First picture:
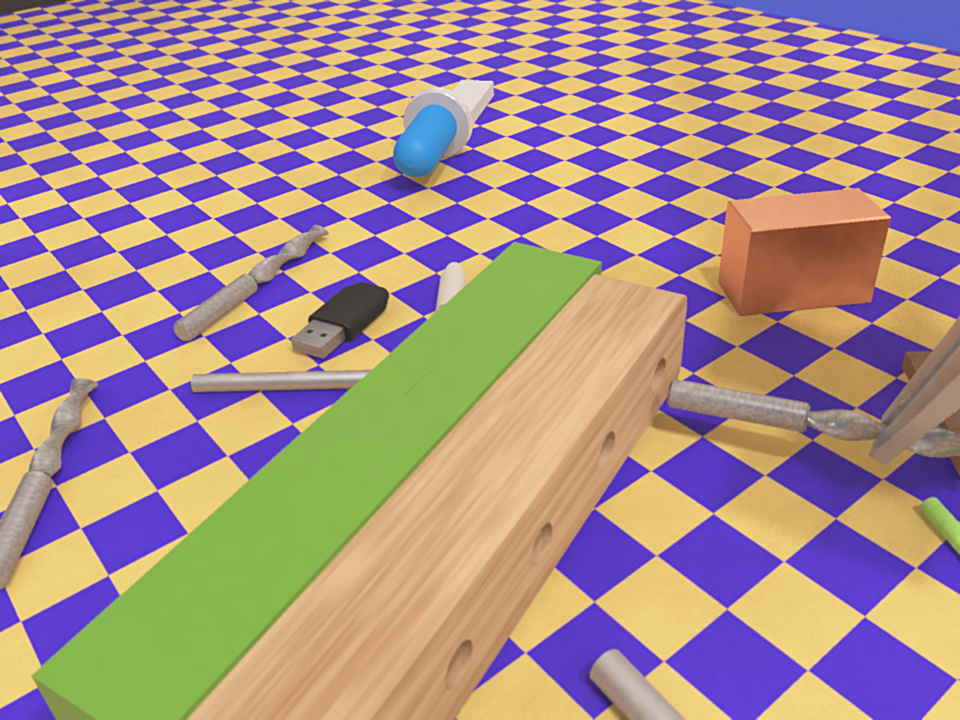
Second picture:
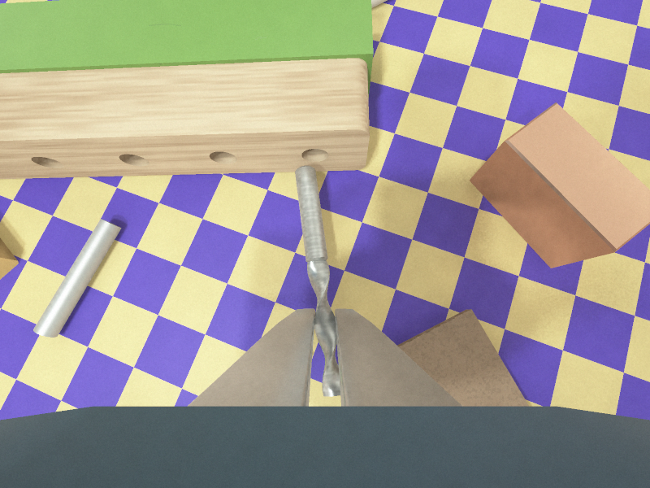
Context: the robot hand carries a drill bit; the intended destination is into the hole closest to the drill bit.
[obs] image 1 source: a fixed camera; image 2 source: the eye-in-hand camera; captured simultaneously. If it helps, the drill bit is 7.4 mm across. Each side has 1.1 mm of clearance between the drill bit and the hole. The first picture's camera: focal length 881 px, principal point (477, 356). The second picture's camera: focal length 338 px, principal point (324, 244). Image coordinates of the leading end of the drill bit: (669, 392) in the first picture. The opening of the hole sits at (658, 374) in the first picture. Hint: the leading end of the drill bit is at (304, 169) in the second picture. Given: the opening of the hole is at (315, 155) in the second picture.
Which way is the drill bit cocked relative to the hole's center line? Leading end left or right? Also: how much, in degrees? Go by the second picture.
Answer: left, 8°
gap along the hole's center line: 4.5 mm
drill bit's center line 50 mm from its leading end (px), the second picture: (323, 309)
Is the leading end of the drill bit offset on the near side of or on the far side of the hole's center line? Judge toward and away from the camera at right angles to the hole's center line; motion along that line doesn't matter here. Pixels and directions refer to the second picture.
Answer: far side
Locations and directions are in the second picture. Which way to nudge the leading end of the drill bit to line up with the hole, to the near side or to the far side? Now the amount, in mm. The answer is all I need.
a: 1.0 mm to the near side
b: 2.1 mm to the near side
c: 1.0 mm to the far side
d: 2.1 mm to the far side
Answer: b
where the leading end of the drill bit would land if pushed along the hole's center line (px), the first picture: (653, 387)
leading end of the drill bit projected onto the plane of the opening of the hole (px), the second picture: (305, 157)
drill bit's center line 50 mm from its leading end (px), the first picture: (877, 431)
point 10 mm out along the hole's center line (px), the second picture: (315, 181)
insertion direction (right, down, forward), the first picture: [-0.86, -0.26, 0.44]
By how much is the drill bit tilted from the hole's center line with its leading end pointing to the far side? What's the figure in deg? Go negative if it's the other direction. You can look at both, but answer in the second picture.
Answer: 2
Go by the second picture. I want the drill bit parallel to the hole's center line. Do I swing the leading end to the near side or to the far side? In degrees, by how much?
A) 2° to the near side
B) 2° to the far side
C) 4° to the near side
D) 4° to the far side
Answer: A
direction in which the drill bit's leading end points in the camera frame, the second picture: [-0.14, -0.96, 0.24]
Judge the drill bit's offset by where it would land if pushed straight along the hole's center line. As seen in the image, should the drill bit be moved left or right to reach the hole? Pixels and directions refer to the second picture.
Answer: Right
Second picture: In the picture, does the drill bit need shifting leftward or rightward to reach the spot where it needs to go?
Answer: It needs shifting rightward.
